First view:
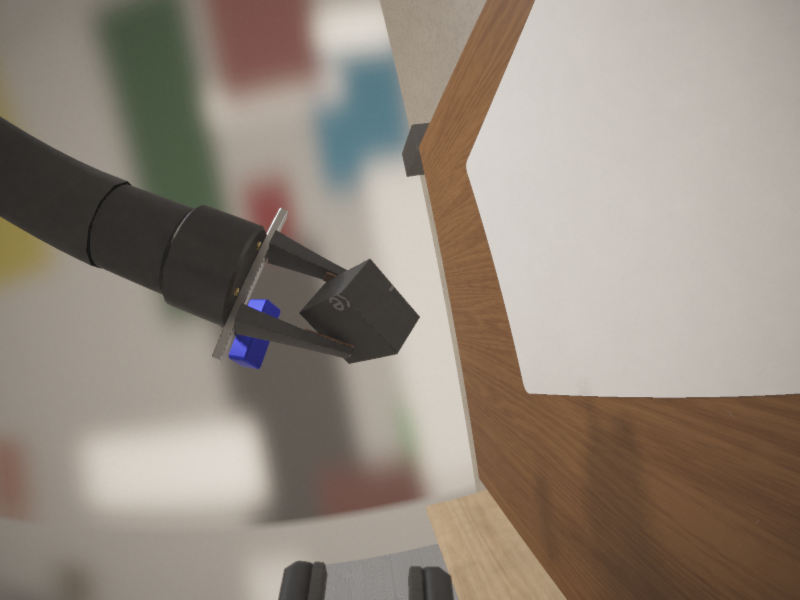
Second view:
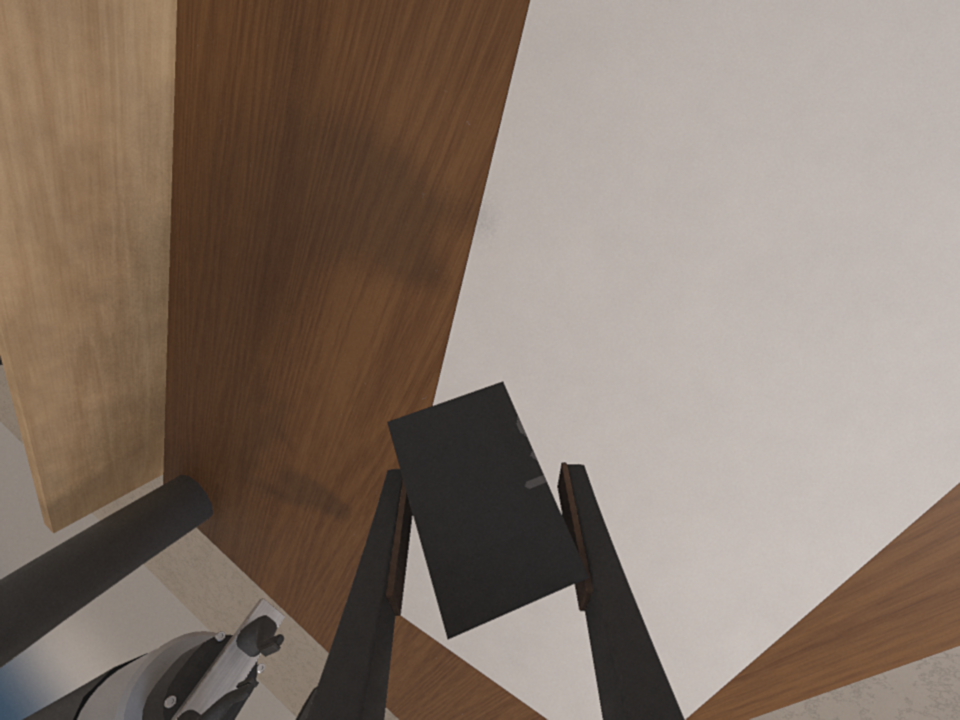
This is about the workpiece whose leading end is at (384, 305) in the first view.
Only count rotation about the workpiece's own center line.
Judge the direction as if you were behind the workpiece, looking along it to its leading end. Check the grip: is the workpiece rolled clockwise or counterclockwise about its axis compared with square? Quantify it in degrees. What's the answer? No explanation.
19 deg counterclockwise
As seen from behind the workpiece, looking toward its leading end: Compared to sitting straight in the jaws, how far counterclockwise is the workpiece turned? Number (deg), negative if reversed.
19
